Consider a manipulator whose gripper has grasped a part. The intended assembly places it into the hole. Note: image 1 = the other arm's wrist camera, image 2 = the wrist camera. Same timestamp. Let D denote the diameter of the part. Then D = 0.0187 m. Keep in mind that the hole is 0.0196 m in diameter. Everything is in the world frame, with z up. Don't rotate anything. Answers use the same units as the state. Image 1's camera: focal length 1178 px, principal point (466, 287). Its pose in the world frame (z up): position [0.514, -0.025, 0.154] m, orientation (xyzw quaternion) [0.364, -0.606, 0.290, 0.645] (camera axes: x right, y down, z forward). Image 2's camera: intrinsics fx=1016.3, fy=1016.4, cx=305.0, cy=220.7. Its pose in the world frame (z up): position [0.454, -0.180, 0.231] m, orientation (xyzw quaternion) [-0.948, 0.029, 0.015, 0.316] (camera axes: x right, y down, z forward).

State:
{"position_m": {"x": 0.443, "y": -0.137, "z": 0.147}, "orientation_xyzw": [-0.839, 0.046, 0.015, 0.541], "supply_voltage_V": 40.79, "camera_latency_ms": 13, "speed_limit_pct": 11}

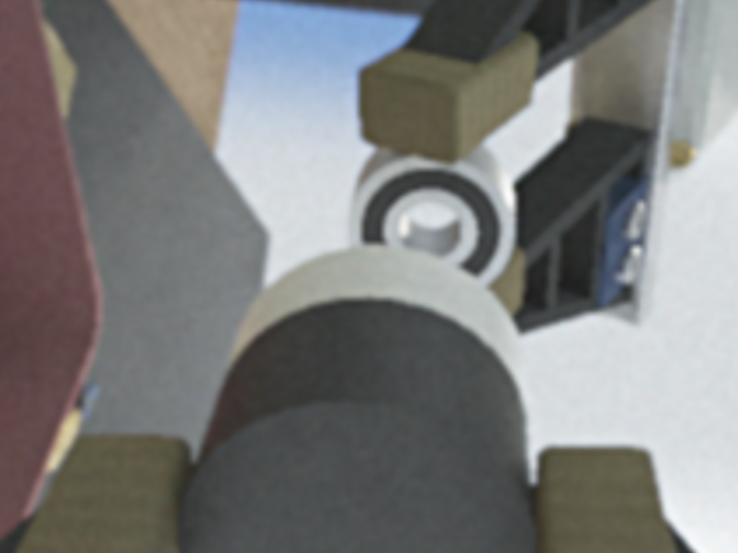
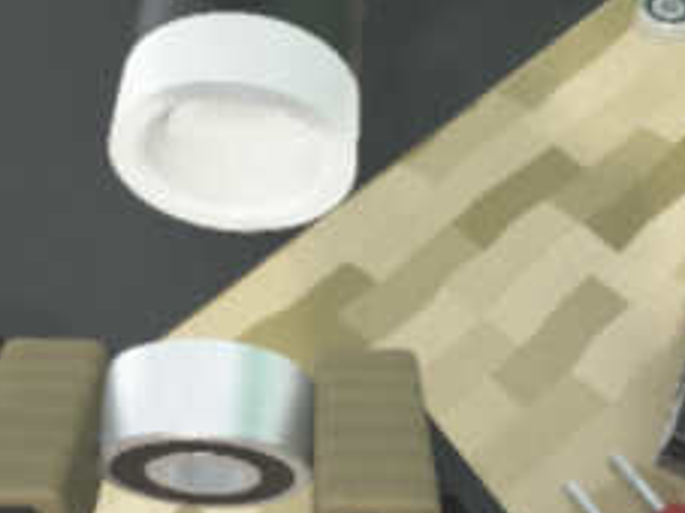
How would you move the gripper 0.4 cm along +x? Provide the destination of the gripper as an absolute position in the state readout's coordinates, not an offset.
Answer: {"x": 0.447, "y": -0.137, "z": 0.147}
